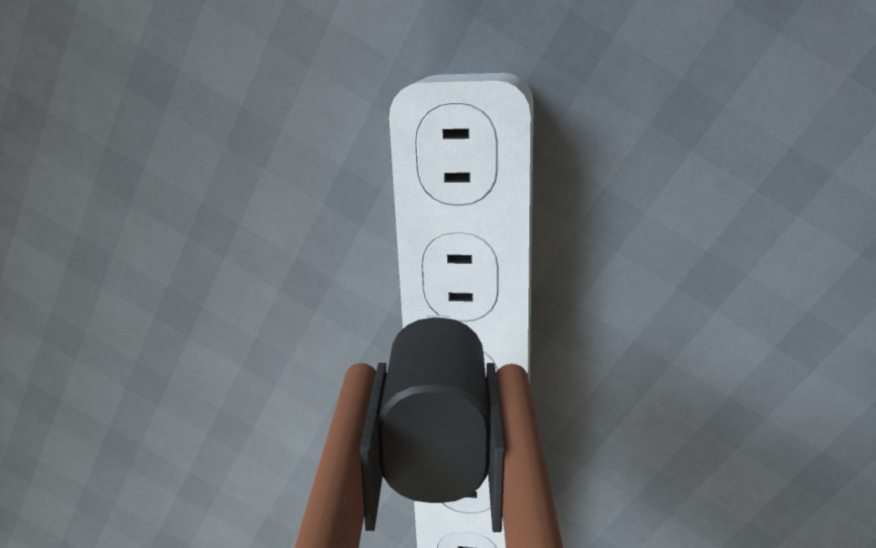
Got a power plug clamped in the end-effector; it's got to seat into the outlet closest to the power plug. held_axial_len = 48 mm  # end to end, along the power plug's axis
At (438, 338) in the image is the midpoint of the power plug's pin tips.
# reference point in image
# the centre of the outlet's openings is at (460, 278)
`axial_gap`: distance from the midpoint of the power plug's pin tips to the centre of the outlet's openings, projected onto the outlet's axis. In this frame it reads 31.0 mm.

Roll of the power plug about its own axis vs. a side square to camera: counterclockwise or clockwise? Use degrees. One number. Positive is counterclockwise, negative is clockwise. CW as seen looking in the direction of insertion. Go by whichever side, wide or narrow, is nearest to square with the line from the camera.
2.5
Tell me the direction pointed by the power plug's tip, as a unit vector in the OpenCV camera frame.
[0.02, -0.38, 0.93]
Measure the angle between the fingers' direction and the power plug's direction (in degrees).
0.0°
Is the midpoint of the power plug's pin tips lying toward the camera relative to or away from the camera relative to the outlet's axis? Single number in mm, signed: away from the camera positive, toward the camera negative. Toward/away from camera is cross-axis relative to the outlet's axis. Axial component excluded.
5.6
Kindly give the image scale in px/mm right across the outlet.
3.2
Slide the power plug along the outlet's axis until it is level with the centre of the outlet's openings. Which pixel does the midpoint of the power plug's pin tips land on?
(454, 293)
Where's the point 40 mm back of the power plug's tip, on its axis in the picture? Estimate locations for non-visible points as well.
(435, 425)
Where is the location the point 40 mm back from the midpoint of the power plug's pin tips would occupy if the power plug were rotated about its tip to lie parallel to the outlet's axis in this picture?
(408, 422)
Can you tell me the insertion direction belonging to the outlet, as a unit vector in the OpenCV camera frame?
[0.16, -0.36, 0.92]
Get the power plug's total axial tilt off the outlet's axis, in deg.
8.3°
